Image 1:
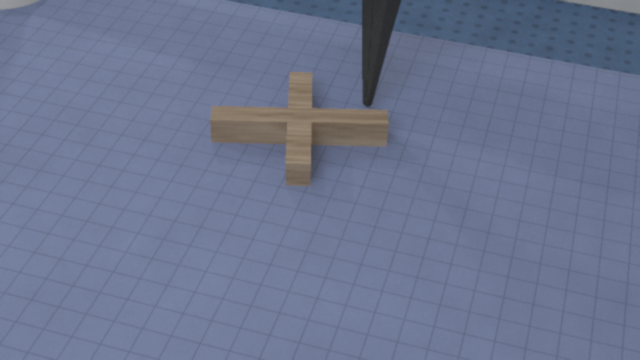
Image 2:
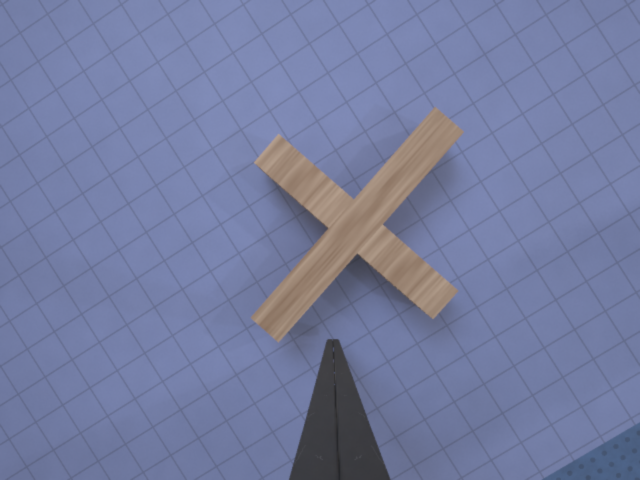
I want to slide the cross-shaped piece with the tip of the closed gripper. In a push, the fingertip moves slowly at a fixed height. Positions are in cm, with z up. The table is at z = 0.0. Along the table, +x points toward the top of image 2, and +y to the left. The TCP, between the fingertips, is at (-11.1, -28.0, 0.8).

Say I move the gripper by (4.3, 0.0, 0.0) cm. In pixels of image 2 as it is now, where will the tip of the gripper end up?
(333, 254)

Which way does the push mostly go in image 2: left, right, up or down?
up

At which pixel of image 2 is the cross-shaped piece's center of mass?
(353, 226)

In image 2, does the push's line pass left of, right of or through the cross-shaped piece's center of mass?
Left of it

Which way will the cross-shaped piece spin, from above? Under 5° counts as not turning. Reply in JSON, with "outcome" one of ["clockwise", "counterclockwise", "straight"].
{"outcome": "clockwise"}

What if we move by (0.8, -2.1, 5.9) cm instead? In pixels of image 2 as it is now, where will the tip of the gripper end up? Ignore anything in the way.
(414, 396)

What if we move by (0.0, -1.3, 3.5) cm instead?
(370, 380)
